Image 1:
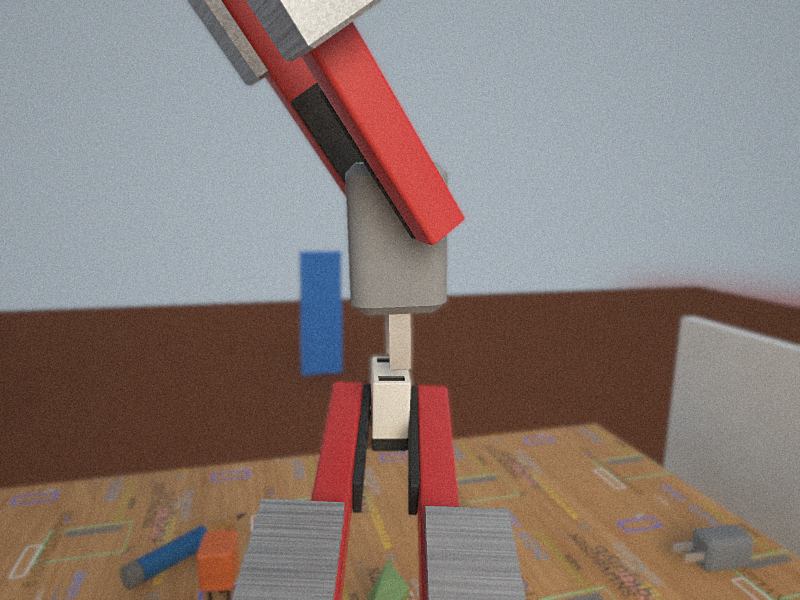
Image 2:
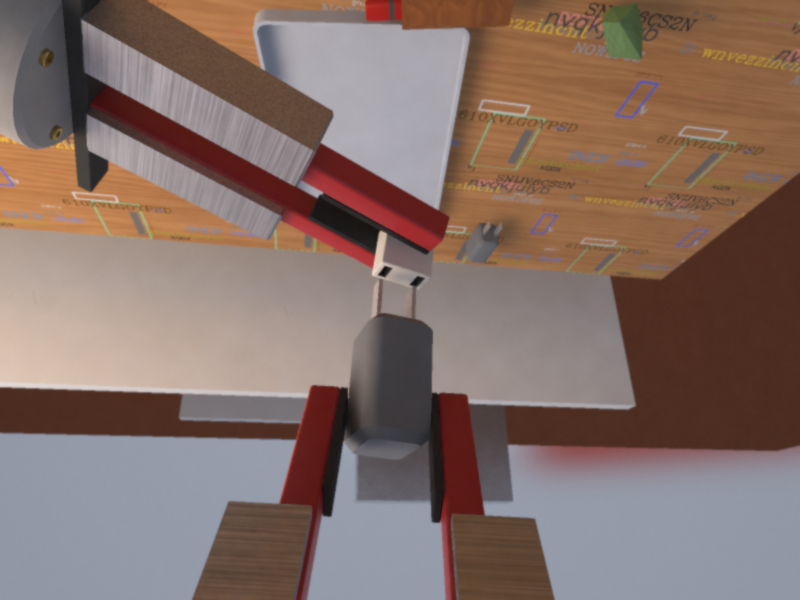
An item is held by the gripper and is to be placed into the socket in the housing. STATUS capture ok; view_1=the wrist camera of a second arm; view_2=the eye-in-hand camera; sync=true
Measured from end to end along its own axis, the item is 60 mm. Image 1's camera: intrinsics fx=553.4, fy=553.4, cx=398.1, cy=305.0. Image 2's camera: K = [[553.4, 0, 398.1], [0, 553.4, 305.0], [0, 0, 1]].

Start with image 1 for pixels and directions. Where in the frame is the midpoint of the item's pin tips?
(398, 361)
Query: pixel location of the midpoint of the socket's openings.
(390, 369)
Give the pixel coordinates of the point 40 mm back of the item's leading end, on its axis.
(396, 232)
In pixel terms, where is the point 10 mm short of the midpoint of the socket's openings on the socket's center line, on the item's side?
(391, 339)
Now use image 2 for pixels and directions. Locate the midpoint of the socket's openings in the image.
(401, 276)
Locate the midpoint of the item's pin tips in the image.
(395, 285)
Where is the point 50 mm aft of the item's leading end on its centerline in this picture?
(387, 419)
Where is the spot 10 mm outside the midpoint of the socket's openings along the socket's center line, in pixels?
(397, 300)
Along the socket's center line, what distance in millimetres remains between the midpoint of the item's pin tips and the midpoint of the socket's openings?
3.1 mm
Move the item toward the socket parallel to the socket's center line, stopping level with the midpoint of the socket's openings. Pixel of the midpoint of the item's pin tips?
(396, 278)
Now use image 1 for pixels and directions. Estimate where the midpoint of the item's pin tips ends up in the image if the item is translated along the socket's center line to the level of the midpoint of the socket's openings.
(397, 370)
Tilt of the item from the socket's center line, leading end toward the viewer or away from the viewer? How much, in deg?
toward, 3°
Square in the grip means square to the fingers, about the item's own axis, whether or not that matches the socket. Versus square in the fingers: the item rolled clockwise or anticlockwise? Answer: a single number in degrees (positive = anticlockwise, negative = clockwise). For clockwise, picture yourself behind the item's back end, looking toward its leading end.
-18
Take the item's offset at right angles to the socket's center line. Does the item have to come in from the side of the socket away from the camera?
No
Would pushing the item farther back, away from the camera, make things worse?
No
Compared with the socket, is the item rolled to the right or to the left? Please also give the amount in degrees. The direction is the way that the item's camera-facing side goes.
right, 2°
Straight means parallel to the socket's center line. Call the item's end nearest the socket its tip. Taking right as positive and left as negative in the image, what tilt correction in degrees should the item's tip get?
-3°
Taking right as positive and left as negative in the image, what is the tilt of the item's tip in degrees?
3°
